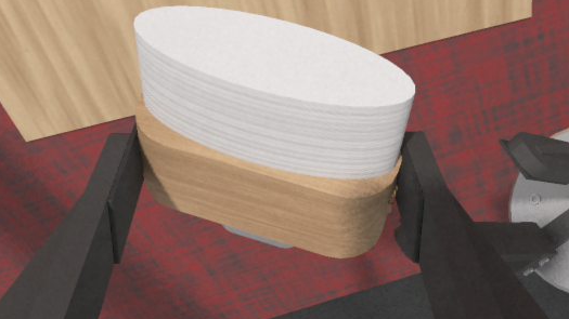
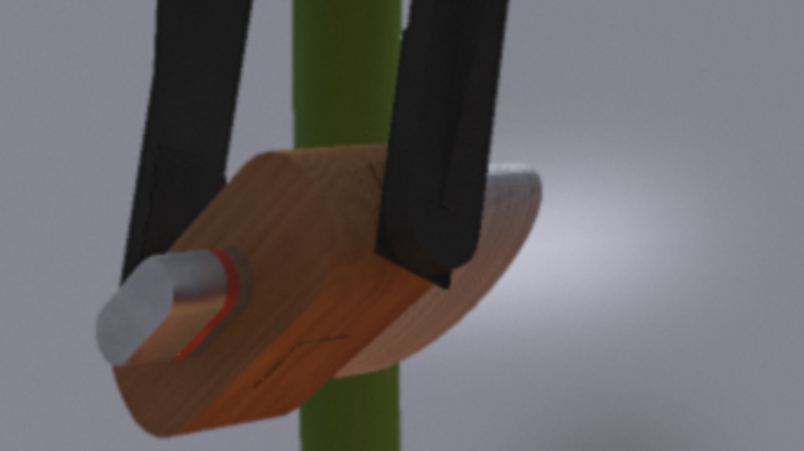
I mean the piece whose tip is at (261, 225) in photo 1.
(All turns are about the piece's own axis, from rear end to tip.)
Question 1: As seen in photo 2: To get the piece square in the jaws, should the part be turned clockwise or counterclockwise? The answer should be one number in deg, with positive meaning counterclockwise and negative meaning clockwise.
-19
